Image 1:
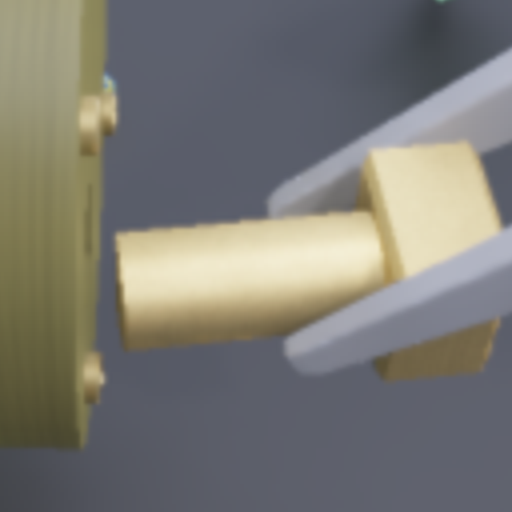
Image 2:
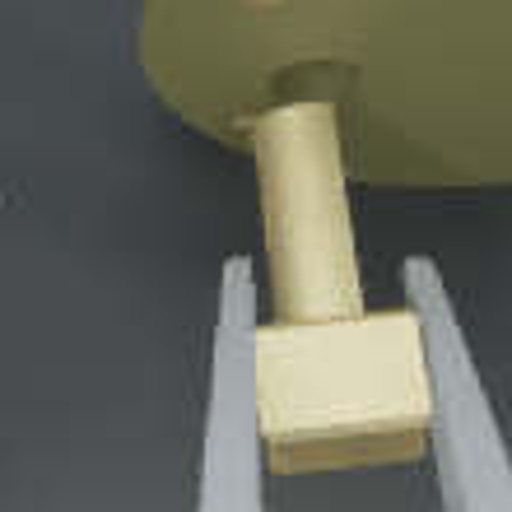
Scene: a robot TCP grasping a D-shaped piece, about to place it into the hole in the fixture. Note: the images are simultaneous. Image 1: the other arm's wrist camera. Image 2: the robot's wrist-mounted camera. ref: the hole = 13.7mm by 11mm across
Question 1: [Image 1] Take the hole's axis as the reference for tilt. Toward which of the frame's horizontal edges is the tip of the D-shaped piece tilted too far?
Toward the bottom edge

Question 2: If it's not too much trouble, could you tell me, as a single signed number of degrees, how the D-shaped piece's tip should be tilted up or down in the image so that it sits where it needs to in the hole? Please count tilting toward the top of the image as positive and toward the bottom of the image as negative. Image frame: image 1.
+7°

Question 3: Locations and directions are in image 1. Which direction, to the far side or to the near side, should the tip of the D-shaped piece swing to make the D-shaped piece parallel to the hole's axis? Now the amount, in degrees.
6° to the far side

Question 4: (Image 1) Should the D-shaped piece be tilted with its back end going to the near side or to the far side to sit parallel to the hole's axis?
near side

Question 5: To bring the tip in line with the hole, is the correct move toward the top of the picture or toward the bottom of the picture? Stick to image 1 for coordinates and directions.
up

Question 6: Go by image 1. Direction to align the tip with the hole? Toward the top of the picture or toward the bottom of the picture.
up

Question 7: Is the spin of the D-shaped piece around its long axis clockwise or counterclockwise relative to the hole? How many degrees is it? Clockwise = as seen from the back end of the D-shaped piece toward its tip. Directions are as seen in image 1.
5° counterclockwise

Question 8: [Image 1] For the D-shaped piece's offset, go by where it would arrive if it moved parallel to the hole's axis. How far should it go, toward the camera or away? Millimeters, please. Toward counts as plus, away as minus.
+2.0 mm

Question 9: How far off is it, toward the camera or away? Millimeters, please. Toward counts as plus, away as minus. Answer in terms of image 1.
-2.0 mm
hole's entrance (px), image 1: [88, 244]
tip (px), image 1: [119, 291]
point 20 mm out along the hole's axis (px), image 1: [276, 250]
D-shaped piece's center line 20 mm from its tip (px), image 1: [302, 274]
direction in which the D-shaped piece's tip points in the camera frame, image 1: [-0.99, 0.09, -0.11]
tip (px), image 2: [303, 126]
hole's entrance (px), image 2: [323, 86]
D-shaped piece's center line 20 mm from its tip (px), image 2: [324, 277]
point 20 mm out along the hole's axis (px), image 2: [319, 238]
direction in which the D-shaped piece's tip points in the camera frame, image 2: [-0.09, -0.85, 0.52]
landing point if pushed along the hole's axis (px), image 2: [304, 102]
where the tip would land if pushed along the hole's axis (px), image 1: [87, 290]
